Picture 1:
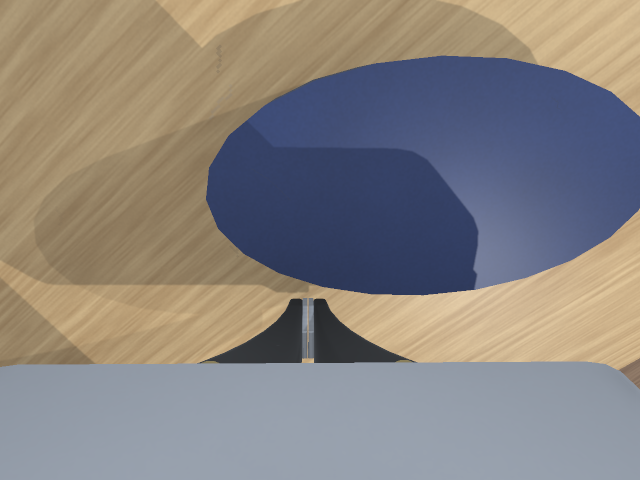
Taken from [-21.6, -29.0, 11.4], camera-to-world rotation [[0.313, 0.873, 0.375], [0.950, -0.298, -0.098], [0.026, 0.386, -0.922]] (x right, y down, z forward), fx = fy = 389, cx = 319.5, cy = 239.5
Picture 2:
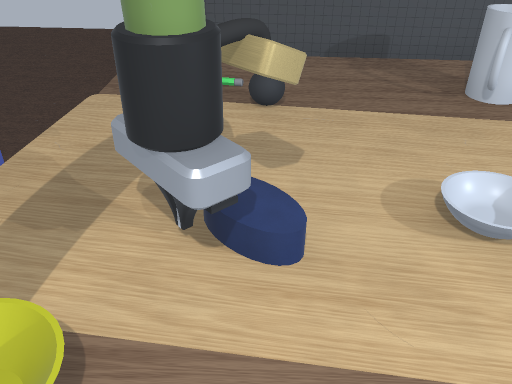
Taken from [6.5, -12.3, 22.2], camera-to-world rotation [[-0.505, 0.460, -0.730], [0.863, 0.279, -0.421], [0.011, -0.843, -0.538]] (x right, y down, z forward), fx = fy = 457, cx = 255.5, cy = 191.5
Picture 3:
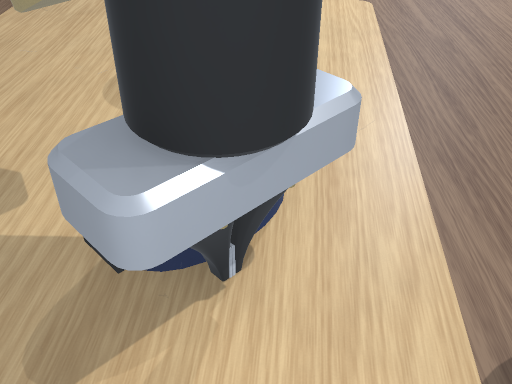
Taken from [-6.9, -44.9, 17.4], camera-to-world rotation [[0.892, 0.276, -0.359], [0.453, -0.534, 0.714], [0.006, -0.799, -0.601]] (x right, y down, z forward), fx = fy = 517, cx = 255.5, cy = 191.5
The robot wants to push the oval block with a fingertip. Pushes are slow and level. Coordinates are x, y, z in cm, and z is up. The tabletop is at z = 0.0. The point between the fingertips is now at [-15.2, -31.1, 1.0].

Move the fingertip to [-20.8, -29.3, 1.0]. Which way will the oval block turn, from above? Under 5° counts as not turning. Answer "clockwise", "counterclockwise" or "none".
clockwise
